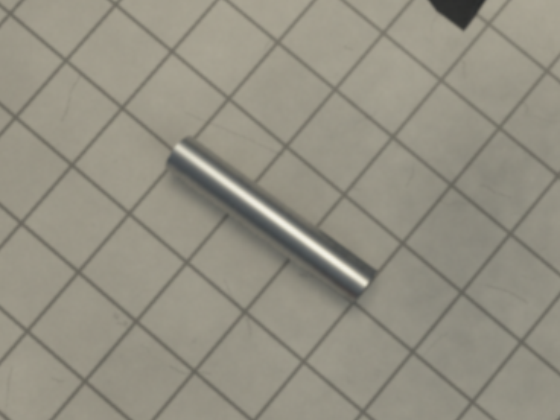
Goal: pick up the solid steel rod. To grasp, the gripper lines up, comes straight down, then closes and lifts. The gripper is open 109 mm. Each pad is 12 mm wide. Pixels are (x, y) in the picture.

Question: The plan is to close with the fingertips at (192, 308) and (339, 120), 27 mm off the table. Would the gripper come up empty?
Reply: Yes
